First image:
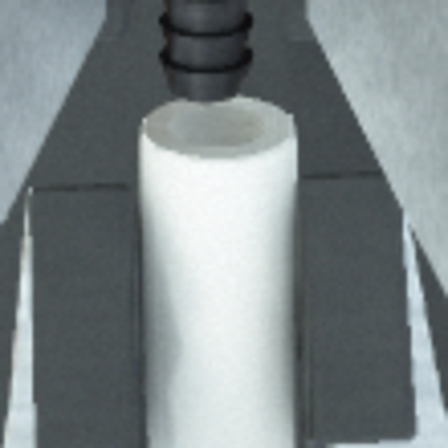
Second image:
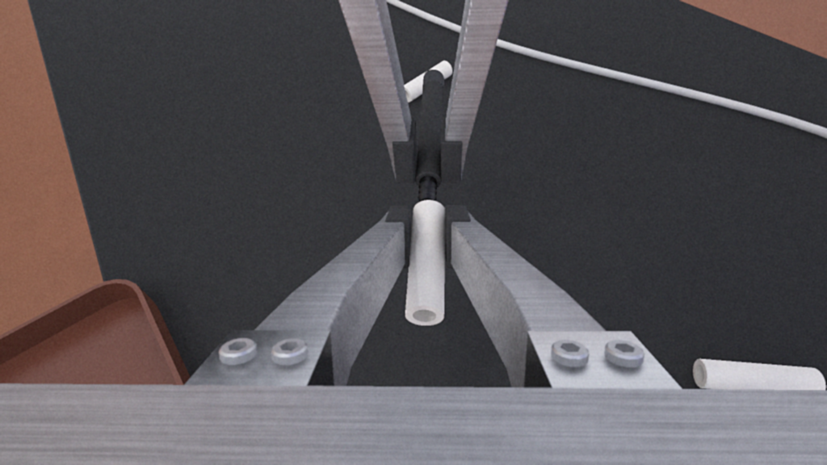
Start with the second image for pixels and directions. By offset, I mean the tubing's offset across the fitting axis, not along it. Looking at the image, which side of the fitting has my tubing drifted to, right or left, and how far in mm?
Right, 1 mm

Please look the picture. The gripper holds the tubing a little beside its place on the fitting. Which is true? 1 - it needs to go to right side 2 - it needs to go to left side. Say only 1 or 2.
2

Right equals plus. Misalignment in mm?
1 mm
